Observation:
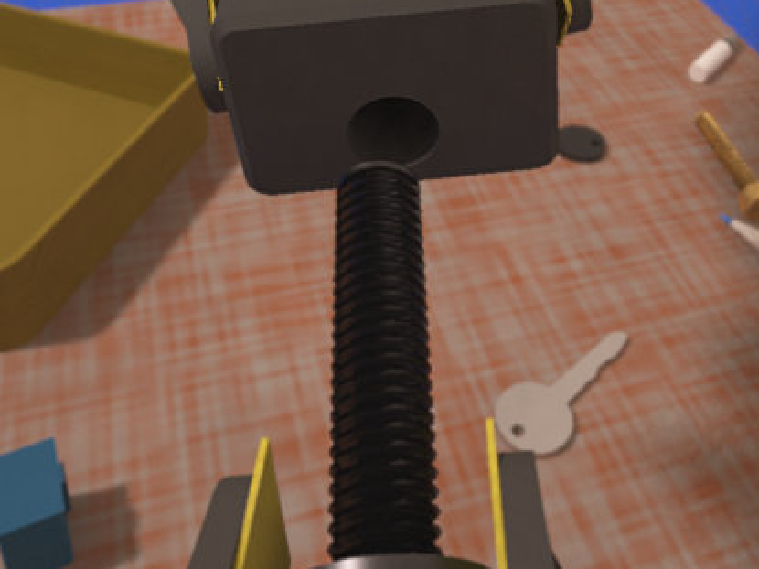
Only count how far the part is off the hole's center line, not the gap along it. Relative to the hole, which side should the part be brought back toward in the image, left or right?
Right
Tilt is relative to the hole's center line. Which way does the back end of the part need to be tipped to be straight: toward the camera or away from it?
The back end needs to be tipped toward the camera.
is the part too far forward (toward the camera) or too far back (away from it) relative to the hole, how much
too far back, 0.8 mm
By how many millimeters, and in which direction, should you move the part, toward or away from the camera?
0.8 mm toward the camera
